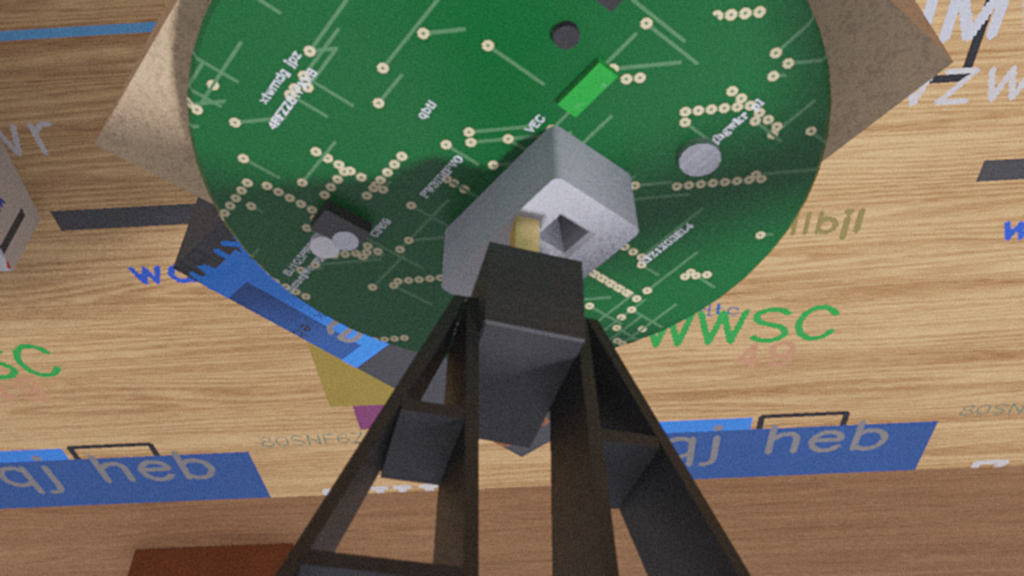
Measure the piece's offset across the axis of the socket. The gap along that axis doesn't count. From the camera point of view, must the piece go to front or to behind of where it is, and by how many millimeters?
To behind, 1.5 mm

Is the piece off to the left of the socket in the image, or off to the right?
It's off to the left.

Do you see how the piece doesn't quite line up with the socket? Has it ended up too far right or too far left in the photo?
It's ended up too far left.

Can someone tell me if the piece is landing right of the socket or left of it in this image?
It's landing left of it.

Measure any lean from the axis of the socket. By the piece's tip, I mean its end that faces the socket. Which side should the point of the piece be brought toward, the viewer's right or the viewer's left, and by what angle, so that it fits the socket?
The viewer's left, 2°

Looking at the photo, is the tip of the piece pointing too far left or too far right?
It's pointing too far right.

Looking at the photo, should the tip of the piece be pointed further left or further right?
It should be pointed further left.

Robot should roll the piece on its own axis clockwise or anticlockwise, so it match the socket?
clockwise

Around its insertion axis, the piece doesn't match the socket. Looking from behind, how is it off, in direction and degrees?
Counter-clockwise by 23°

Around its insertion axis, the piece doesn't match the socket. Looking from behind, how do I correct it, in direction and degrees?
Clockwise by 23°
